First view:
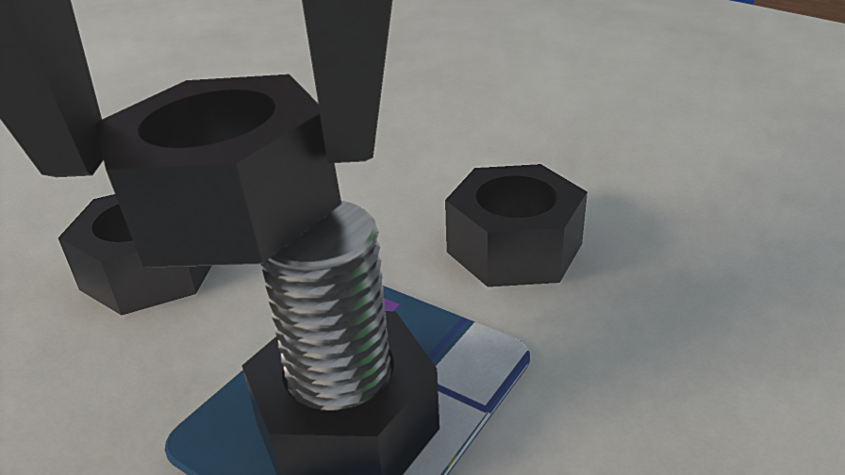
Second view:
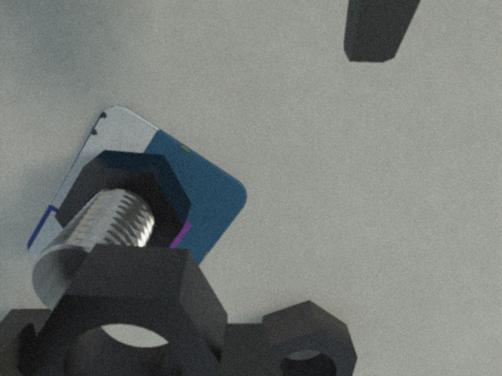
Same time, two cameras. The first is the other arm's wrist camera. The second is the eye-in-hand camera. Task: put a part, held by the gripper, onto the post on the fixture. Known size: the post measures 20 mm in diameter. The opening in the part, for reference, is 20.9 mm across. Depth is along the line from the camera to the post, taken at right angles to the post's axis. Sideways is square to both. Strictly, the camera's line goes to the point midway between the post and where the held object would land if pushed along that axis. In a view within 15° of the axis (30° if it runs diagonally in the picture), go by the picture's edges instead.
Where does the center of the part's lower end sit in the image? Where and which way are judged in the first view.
[233, 209]

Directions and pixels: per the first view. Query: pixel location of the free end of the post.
[316, 228]

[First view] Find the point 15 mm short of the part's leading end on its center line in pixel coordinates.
[211, 128]

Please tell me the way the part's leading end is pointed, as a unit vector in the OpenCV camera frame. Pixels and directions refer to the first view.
[0.09, 0.82, 0.56]

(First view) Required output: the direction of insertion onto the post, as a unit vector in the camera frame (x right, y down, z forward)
[0.04, 0.82, 0.57]

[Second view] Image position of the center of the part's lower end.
[143, 309]

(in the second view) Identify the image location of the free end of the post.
[74, 285]

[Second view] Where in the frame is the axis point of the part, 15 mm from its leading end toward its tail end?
[126, 362]

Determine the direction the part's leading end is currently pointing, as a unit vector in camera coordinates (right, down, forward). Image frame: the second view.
[-0.04, -0.37, 0.93]

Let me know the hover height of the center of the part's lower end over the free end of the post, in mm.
1 mm

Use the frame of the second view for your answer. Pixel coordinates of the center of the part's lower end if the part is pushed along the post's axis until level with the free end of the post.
[144, 306]

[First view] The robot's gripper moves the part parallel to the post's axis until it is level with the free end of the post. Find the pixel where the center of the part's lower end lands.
[235, 214]

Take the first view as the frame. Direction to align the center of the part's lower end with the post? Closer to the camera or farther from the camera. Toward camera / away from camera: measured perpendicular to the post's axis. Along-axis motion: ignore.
closer

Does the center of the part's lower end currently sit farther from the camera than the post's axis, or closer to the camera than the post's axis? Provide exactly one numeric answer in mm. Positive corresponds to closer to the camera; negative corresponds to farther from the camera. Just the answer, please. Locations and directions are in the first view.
-9

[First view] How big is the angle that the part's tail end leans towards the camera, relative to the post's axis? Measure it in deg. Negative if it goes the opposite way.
-1

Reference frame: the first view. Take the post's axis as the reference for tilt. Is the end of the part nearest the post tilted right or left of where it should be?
right

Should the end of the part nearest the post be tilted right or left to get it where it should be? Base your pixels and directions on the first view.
left
